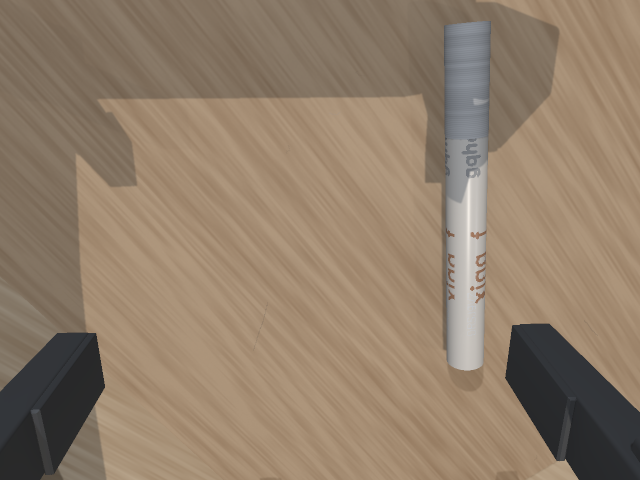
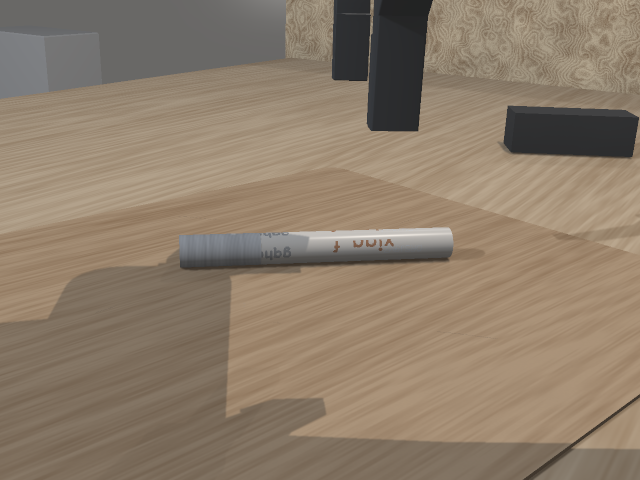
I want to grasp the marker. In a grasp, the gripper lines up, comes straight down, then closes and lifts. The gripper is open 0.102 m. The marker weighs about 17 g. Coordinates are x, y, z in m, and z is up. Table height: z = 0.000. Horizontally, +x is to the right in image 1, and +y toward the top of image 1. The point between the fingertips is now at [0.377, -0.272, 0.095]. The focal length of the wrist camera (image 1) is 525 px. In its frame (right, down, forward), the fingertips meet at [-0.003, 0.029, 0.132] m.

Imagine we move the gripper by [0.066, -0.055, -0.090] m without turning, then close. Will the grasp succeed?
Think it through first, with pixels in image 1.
Open fingertips: [340, 352] and [565, 347]
Their height above the table: 0.005 m
Way in: clear.
The fingers overlap it by 0.011 m from their tips.
Width at the pads: 0.016 m
Once gripped, the pads press on it head-on.
Weight: about 17 g
Center of mass: [465, 209], 0.067 m horizontally from the middle of where it's gripped
The pads can hold that.
Answer: Yes
